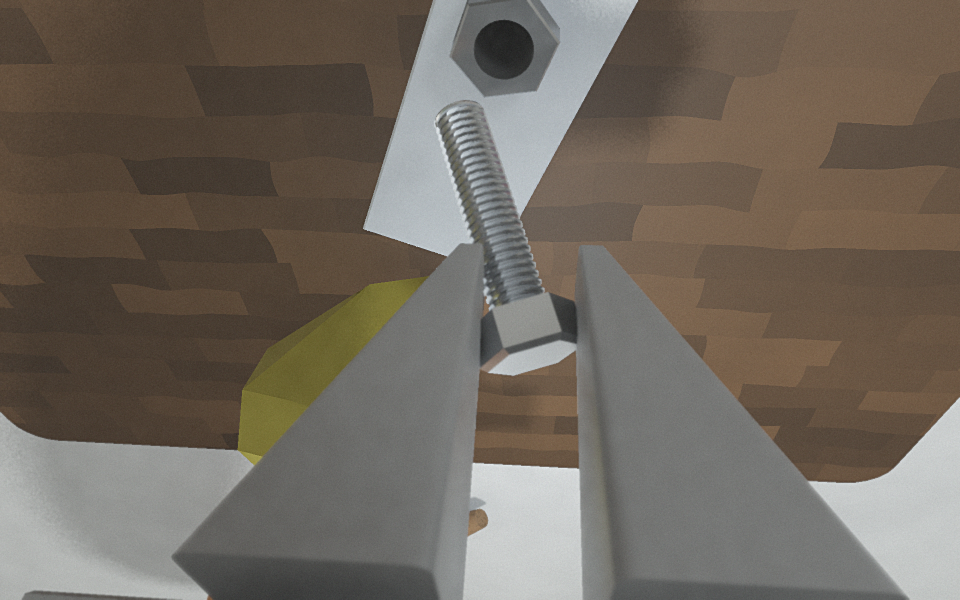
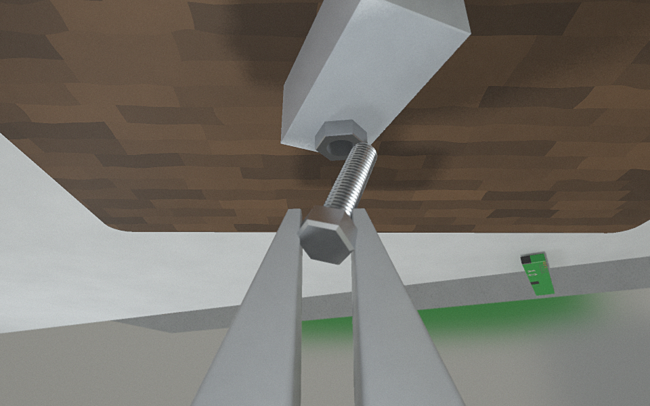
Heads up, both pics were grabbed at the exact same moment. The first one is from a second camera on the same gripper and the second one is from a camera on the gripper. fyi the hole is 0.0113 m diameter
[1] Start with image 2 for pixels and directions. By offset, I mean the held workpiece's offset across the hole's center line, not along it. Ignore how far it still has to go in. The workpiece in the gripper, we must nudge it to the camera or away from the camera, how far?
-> Away from the camera, 8.2 mm.
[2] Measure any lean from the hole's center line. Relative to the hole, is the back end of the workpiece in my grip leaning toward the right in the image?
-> No
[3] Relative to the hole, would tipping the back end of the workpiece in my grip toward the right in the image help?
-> Yes
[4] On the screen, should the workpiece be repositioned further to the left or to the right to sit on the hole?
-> It should be repositioned further to the left.
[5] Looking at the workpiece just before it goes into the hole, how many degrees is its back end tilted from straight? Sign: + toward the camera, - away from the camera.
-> +25°
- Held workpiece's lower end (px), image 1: (459, 116)
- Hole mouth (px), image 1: (503, 50)
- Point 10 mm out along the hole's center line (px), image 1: (501, 75)
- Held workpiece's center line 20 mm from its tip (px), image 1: (487, 206)
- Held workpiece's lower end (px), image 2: (364, 153)
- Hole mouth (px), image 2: (341, 148)
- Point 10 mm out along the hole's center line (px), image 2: (341, 170)
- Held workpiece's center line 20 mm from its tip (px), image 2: (350, 185)
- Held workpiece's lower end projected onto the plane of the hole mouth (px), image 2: (363, 134)
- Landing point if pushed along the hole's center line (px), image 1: (463, 94)
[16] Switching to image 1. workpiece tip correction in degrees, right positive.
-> 22
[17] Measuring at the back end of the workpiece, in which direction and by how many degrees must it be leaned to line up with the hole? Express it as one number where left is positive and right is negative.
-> +22°
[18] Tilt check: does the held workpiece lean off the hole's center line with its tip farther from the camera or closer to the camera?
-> Closer
